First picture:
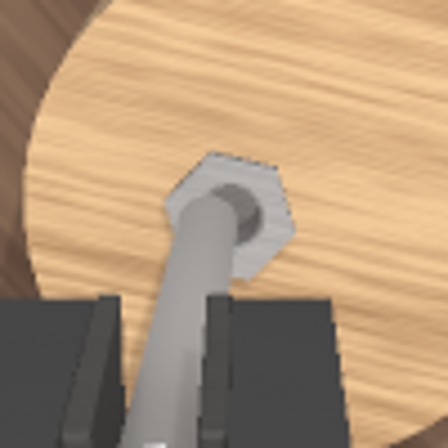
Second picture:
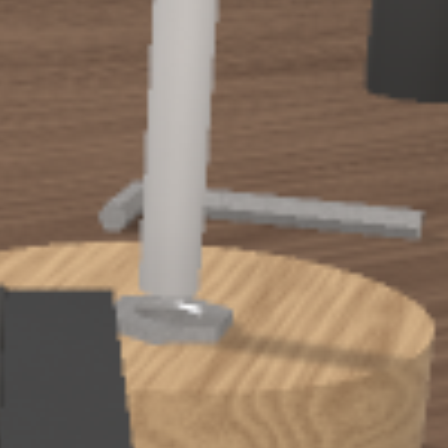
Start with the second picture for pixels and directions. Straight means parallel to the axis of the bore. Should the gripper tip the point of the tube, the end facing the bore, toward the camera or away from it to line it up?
Toward the camera
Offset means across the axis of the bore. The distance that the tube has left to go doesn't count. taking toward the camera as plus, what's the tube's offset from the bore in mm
+3 mm
